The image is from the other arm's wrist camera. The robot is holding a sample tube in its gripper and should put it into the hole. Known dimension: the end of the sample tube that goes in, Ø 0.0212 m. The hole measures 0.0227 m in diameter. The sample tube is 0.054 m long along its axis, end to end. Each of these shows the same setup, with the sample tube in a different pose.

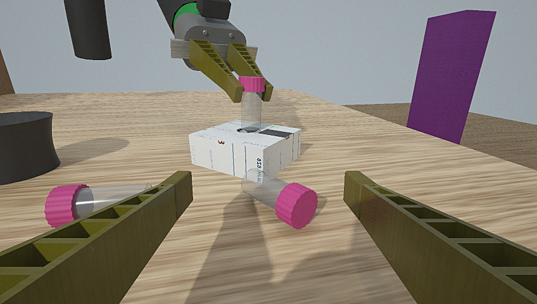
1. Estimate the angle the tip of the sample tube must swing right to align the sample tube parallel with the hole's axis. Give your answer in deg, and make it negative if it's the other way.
2
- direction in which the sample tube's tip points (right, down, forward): [-0.04, 0.95, 0.31]

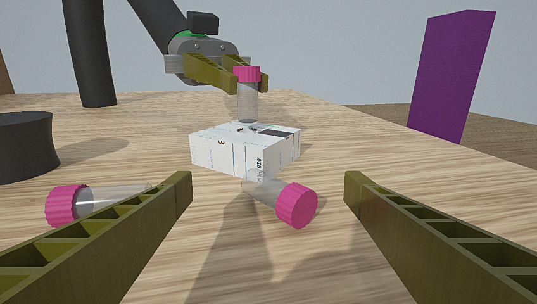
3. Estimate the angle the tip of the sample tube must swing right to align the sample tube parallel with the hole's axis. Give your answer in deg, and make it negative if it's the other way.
0
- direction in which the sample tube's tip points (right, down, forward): [0.00, 0.94, 0.35]

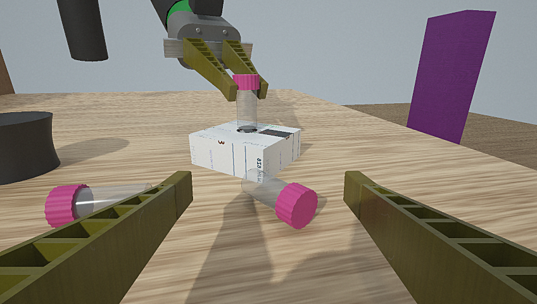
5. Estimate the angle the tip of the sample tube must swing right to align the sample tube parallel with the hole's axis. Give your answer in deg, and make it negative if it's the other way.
0
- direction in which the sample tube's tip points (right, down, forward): [0.00, 0.94, 0.33]

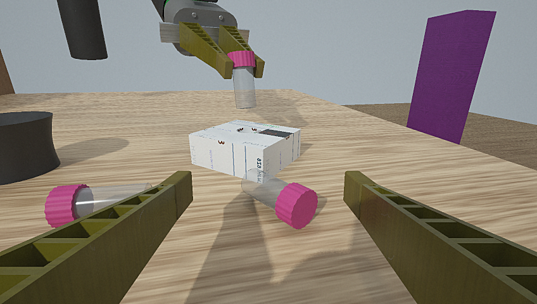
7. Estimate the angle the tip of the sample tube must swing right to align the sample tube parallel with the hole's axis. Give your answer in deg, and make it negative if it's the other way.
-4
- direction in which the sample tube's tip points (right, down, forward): [0.09, 0.97, 0.22]
